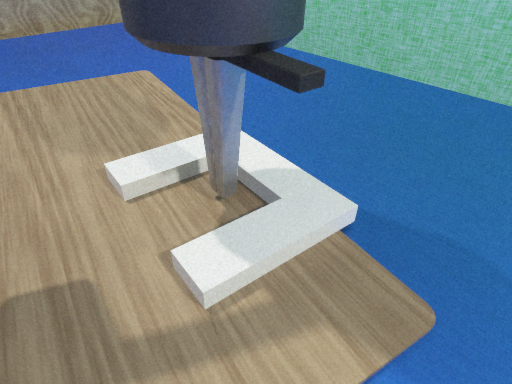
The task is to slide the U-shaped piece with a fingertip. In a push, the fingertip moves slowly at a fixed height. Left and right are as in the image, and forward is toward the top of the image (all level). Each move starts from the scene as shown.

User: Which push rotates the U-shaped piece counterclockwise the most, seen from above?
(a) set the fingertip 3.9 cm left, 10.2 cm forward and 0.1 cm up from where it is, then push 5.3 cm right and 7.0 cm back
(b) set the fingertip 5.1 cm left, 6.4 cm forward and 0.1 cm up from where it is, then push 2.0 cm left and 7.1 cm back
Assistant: (b)

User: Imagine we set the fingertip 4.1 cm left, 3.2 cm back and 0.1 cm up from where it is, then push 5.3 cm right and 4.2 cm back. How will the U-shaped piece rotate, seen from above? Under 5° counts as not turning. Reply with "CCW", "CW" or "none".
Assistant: CCW

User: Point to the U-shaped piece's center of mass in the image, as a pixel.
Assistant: [233, 186]
